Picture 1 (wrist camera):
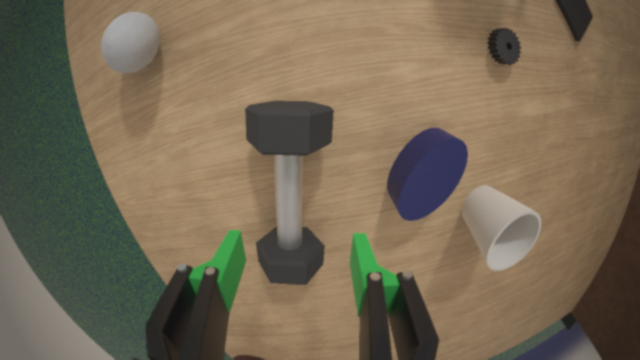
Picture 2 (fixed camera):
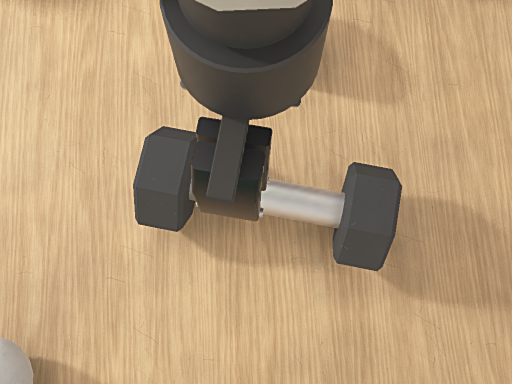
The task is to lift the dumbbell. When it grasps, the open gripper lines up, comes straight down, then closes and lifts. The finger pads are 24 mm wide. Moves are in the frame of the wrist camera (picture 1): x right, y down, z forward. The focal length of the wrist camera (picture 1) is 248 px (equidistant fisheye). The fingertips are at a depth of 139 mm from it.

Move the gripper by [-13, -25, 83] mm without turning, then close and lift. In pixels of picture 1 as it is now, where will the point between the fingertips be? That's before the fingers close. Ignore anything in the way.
[290, 196]

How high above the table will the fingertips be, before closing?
28 mm

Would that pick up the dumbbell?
Yes

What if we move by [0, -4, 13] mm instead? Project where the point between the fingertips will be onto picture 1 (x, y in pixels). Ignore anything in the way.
[298, 236]

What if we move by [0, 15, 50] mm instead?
[302, 249]
